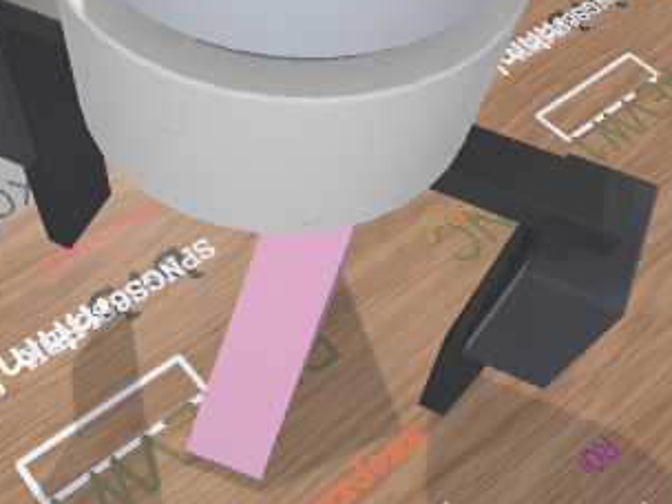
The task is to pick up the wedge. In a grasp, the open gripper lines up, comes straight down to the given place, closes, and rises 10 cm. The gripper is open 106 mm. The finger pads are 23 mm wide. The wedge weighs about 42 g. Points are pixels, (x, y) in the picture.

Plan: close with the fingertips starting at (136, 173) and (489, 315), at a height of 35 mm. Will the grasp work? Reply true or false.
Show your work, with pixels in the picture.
Way in: clear.
The fingers overlap it by 11 mm from their tips.
Width at the pads: 23 mm
Once gripped, the pads press on it head-on.
Weight: about 42 g
Center of mass: (287, 300), 12 mm horizontally from the middle of where it's gripped
The pads can hold that.
Answer: true
